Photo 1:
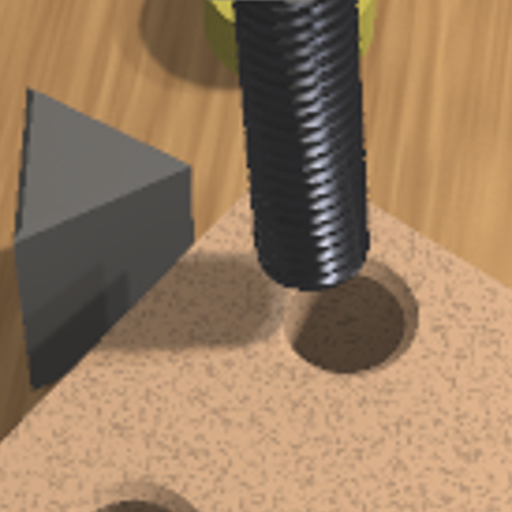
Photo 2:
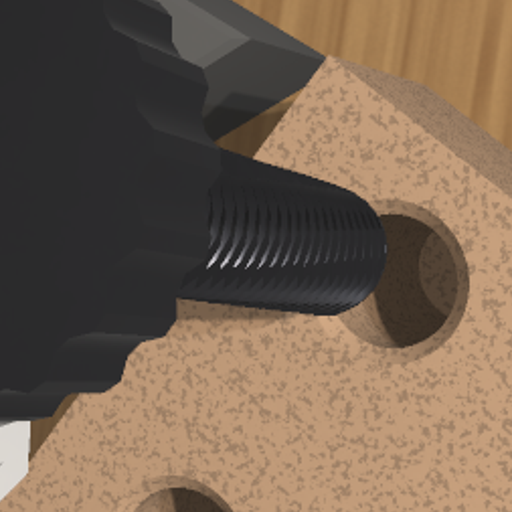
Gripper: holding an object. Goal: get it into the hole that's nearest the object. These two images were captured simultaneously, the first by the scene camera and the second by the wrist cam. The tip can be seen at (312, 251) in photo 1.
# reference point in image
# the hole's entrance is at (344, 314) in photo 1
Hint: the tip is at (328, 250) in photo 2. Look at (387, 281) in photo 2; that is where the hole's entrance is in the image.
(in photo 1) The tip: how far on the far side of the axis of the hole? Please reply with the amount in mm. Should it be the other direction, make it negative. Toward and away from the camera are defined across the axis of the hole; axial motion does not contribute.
3.7
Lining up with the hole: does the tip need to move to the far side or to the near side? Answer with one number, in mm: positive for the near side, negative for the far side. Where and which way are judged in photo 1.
3.7
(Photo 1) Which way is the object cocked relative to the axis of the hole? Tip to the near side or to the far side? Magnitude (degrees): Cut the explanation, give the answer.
near side, 6°
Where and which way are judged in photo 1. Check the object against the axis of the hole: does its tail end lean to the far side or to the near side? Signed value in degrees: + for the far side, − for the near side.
6
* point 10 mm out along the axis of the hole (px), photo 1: (347, 273)
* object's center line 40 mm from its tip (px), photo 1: (297, 39)
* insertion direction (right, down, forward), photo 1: [-0.04, 0.59, 0.81]
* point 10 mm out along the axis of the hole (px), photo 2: (364, 285)
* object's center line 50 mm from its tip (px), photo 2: (125, 207)
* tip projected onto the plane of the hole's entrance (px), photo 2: (352, 249)
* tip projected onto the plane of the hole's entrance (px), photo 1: (310, 291)
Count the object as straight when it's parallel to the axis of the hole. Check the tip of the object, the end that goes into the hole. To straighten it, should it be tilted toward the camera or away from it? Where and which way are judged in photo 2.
Away from it
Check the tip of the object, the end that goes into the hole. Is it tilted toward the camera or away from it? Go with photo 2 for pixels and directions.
Toward the camera
